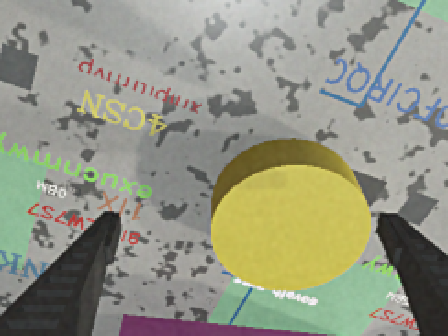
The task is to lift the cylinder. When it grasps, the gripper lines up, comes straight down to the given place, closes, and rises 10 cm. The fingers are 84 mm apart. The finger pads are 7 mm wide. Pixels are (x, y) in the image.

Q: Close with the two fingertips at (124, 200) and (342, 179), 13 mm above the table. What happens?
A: A finger hits the cylinder on the way in.
